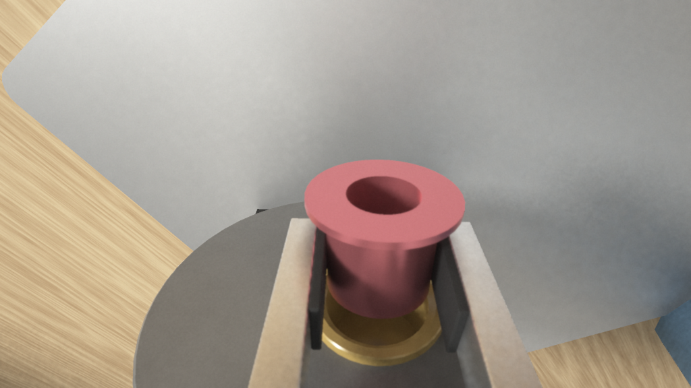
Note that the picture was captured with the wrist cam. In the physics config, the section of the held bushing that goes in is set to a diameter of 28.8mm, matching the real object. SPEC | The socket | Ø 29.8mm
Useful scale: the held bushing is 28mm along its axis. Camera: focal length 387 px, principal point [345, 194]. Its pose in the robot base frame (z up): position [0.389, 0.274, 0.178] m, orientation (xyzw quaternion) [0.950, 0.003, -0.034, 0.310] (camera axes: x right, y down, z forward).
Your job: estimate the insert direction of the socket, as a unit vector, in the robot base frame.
[0.00, -1.00, 0.00]
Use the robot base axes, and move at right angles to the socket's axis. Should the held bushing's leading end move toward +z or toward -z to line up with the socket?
+z
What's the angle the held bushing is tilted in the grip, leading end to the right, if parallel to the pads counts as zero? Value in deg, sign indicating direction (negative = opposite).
1
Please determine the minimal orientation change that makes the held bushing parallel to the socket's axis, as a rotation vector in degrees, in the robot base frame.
[5, 0, 1]
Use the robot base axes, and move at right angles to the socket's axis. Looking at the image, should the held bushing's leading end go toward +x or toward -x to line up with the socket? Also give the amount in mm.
0.1 mm -x
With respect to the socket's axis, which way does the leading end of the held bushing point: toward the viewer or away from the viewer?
Toward
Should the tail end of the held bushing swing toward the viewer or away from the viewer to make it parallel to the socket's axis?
Toward
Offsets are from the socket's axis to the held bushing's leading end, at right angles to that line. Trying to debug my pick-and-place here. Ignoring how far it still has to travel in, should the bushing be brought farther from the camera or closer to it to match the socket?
Closer
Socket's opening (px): [377, 295]
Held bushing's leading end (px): [377, 278]
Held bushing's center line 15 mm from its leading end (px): [380, 236]
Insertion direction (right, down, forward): [0.01, 0.81, 0.59]
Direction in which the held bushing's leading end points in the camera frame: [-0.01, 0.86, 0.51]
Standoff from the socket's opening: 5.8 mm
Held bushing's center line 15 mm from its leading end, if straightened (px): [379, 239]
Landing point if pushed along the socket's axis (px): [377, 292]
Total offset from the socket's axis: 1.1 mm
